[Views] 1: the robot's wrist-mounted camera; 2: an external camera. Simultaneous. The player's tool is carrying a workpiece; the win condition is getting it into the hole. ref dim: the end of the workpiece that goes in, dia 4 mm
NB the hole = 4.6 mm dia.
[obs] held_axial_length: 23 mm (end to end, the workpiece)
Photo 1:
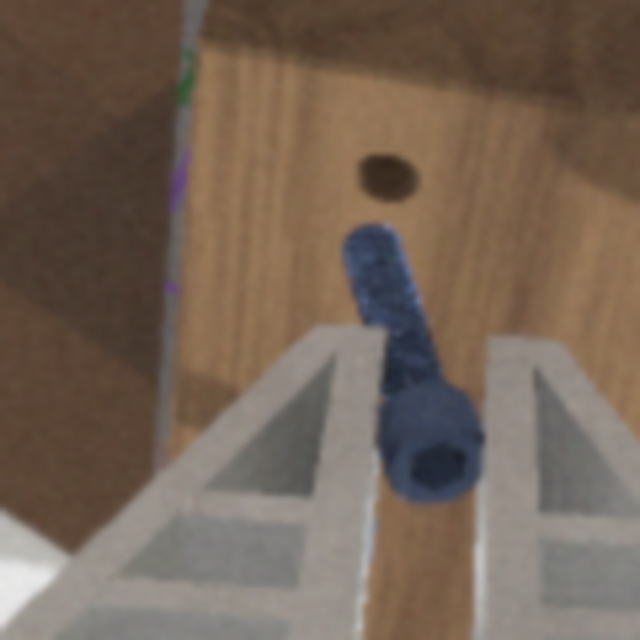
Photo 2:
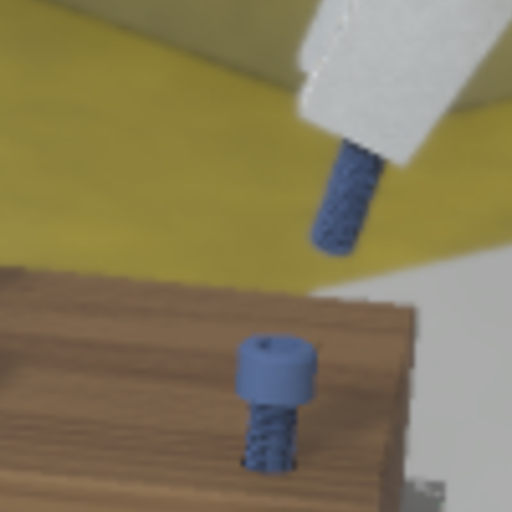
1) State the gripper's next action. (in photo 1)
Tilt the workpiece's back end 16° left and 14° farther from the camera, pivoting on its tip. Shift the workpiece 2.2 mm farther from the camera. Then guide it straight in.
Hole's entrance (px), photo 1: (387, 178)
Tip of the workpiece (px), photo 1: (370, 246)
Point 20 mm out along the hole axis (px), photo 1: (343, 394)
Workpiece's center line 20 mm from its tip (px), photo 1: (427, 431)
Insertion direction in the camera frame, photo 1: [0.11, -0.67, 0.74]
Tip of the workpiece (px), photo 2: (332, 243)
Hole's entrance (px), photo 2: (296, 344)
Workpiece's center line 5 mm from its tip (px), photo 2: (349, 195)
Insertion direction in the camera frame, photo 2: [-0.07, 0.95, 0.31]
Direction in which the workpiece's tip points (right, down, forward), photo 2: [-0.25, 0.78, 0.57]
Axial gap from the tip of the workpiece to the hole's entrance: 8.9 mm
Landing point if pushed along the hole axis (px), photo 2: (323, 347)
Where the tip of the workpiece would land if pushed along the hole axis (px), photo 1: (389, 155)

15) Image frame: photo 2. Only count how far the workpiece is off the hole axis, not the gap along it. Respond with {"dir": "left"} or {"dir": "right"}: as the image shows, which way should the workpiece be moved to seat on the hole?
{"dir": "left"}

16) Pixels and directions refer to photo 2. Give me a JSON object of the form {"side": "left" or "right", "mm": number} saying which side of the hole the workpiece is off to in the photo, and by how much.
{"side": "right", "mm": 2.2}
